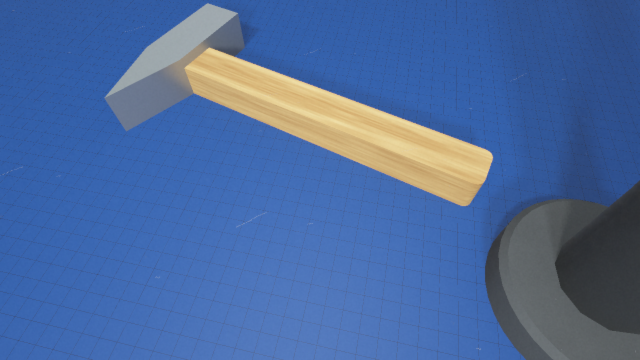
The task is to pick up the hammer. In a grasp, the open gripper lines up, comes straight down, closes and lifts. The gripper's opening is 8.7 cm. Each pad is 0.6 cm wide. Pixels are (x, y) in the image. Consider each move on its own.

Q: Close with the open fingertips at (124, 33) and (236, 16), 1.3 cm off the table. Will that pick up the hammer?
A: No

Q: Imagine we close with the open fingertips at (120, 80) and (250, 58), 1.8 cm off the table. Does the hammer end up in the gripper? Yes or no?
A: No
